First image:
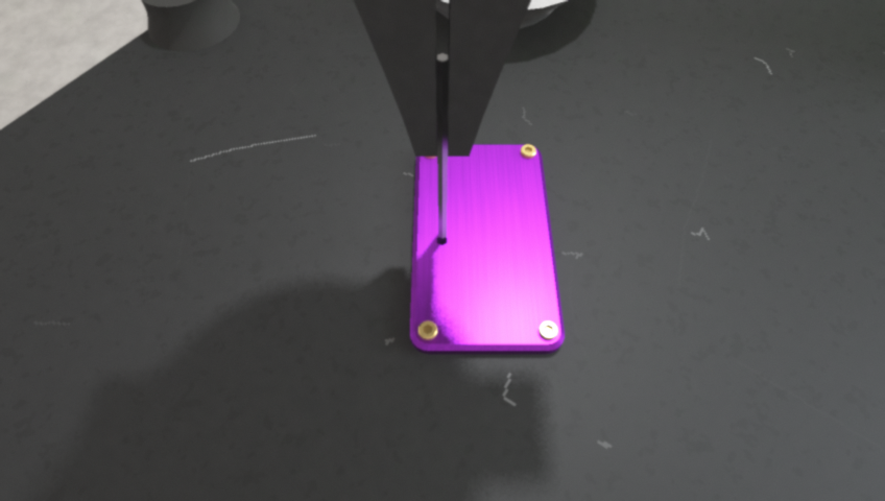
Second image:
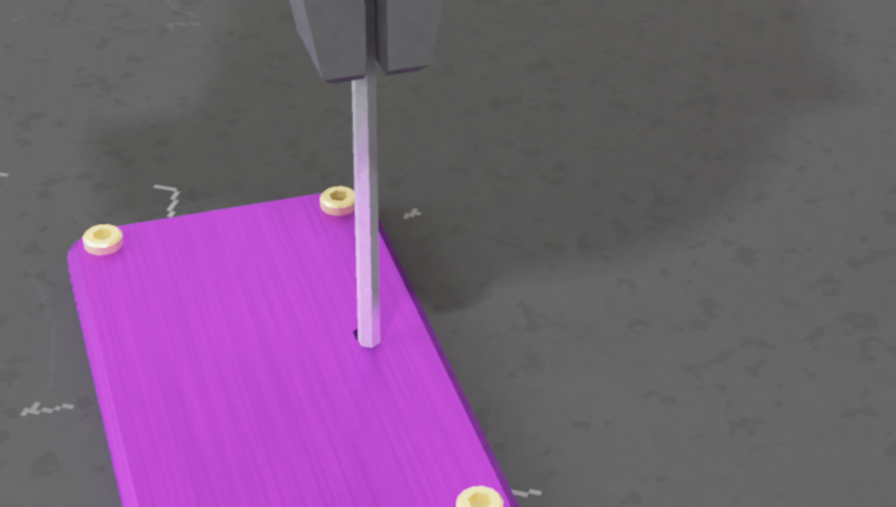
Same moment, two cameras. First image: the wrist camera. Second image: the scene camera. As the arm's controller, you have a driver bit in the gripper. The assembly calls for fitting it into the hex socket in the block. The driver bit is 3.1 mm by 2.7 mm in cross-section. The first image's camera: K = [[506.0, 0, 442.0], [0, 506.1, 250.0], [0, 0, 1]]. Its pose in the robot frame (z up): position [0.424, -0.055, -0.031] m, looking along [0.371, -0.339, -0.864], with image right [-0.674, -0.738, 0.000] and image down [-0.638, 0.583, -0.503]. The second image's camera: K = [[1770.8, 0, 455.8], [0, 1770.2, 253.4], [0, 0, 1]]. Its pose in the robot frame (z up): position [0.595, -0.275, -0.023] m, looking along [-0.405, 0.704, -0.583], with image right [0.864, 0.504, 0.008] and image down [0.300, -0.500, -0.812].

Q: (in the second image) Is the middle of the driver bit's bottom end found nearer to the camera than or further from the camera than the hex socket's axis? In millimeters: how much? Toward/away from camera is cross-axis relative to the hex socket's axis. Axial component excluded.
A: 2 mm nearer
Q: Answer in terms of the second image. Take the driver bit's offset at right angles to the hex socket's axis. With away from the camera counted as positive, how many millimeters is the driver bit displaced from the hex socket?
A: -2 mm
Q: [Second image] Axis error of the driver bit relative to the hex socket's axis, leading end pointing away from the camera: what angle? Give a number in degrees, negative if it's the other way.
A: 0.9
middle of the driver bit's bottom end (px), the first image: (442, 234)
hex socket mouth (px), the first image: (442, 240)
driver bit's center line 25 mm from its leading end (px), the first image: (442, 188)
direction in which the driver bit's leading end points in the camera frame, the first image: [0.00, 0.52, 0.86]
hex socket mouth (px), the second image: (366, 333)
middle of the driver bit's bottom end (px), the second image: (369, 341)
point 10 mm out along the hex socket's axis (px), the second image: (364, 275)
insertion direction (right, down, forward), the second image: [-0.01, 0.81, 0.58]
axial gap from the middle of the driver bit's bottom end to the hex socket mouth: 0 mm
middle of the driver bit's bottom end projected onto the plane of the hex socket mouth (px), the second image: (369, 342)
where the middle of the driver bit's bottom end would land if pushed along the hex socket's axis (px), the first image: (442, 235)
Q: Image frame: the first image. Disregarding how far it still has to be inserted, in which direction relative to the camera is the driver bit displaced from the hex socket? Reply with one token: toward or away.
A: away
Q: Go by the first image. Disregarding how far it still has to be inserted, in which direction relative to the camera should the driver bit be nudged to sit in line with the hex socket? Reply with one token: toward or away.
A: toward
